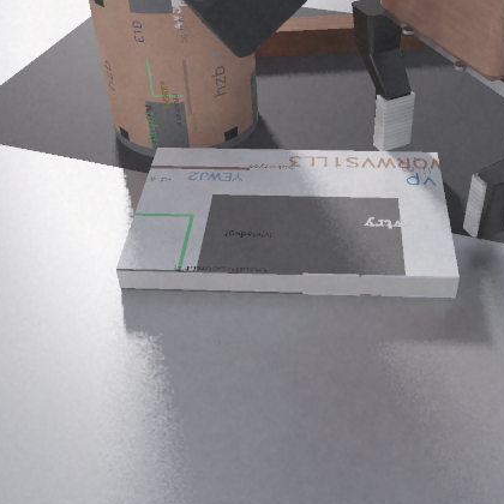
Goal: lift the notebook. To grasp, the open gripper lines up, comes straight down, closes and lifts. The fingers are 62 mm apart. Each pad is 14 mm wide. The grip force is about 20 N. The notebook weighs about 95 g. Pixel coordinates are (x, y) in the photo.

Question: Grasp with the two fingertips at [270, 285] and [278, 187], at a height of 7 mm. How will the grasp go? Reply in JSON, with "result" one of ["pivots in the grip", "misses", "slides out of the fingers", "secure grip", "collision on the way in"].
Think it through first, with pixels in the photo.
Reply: Way in: a finger hits the notebook at [263, 171].
Answer: {"result": "collision on the way in"}
